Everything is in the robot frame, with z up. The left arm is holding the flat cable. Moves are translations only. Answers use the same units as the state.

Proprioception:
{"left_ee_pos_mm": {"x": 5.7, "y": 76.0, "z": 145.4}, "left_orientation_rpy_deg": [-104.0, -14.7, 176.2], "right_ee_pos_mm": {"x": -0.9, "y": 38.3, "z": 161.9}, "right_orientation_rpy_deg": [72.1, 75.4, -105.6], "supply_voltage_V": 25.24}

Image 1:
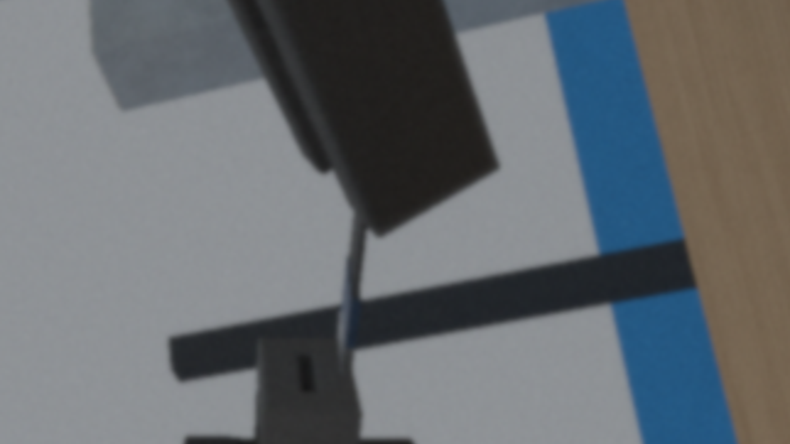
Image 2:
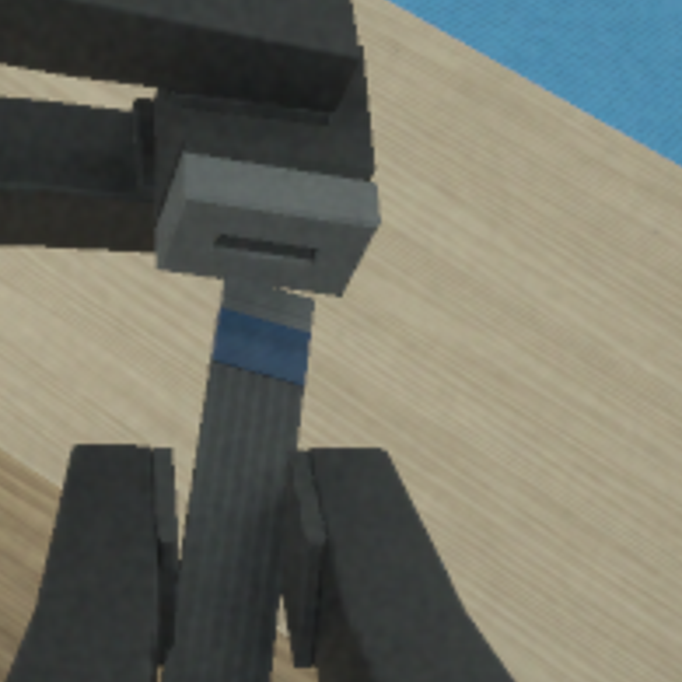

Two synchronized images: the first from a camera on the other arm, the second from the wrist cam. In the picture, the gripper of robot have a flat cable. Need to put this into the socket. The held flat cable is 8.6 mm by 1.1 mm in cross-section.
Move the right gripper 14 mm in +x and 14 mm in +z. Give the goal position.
{"x": 13.1, "y": 38.3, "z": 175.9}

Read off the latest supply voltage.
25.24 V
